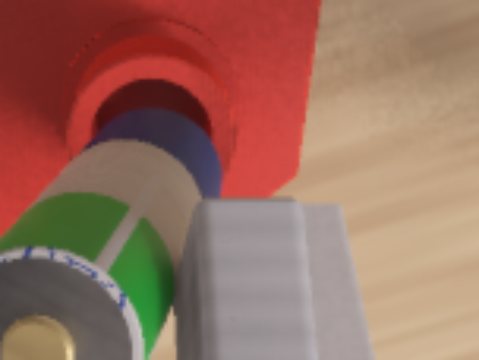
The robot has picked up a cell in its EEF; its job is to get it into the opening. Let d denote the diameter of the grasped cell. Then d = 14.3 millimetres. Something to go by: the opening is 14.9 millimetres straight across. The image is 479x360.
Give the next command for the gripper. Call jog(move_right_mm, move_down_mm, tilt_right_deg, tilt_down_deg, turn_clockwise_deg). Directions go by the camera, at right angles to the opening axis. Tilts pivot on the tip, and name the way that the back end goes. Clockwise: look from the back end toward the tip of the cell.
jog(-0.1, 1.2, 9, -1, 0)
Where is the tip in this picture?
x=153, y=175
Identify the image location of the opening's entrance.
x=151, y=139
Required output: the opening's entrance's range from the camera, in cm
16.8 cm
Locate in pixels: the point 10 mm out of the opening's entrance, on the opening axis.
x=151, y=156
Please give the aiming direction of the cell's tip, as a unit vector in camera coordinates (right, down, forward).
[0.24, -0.22, 0.94]
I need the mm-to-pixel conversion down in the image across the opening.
8.2
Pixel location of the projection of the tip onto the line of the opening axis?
x=151, y=187
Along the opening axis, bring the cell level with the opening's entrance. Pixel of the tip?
x=152, y=129
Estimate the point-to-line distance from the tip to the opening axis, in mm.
1
